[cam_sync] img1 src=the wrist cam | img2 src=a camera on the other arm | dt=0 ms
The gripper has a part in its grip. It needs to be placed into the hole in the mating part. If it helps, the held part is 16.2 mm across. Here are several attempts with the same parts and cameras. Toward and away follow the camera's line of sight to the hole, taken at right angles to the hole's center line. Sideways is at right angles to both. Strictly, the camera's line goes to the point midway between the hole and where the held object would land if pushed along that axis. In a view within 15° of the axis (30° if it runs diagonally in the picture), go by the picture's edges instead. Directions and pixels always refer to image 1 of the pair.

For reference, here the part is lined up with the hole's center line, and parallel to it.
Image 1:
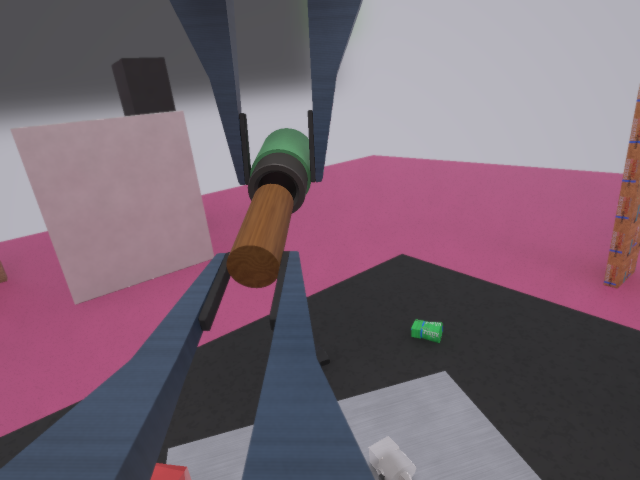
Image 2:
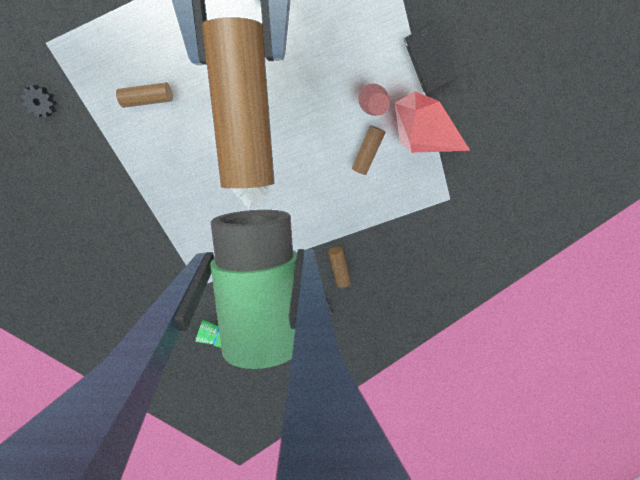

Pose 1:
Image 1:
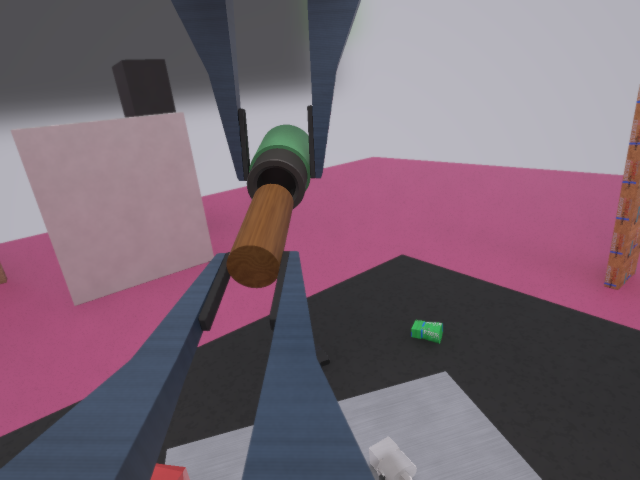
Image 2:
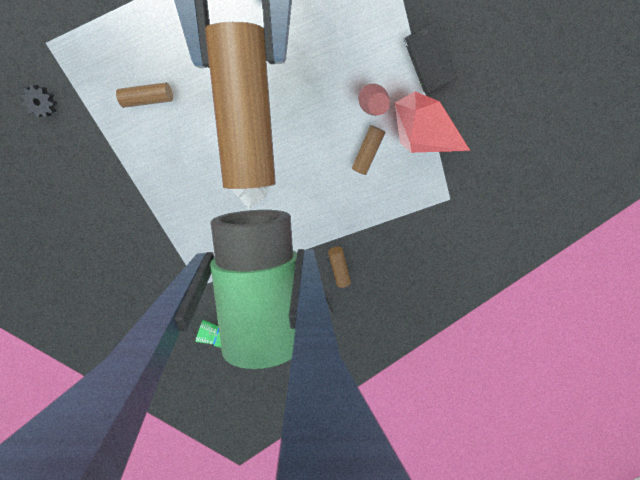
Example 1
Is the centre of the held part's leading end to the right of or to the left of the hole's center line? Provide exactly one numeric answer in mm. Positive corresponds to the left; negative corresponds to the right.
-0.8
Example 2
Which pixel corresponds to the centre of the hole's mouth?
(275, 187)

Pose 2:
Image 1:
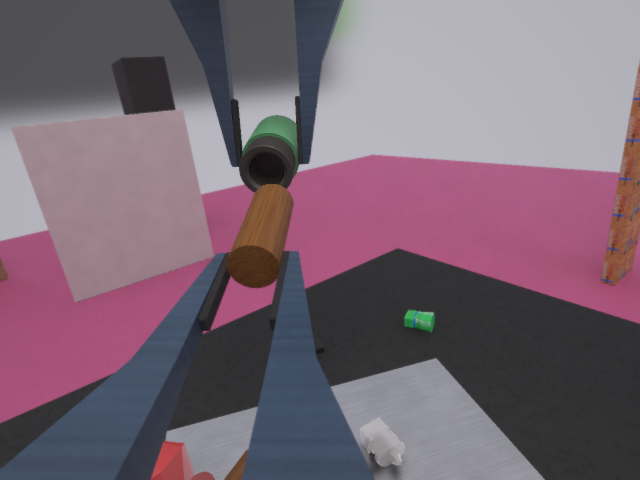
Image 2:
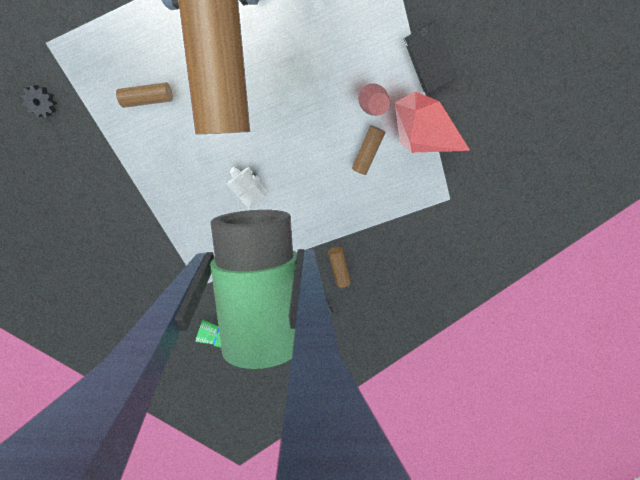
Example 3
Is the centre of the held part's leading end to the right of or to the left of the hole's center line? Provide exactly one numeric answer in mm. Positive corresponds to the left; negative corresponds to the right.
-7.2
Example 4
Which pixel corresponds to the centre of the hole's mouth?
(265, 172)

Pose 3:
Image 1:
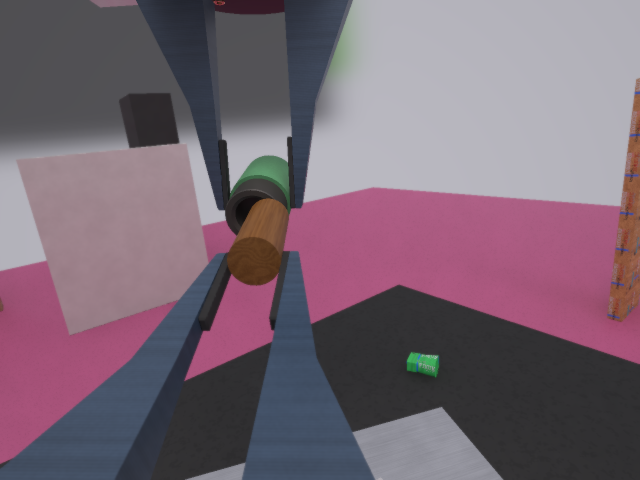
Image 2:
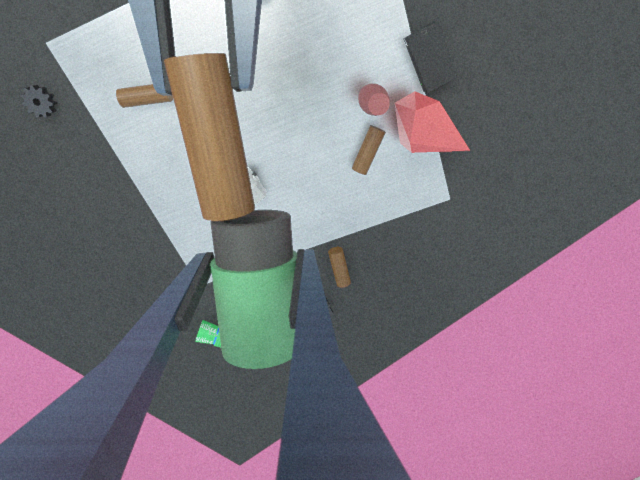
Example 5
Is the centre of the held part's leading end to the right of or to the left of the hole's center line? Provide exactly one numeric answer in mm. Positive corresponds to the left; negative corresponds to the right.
-5.6
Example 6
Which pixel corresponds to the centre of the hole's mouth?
(254, 217)
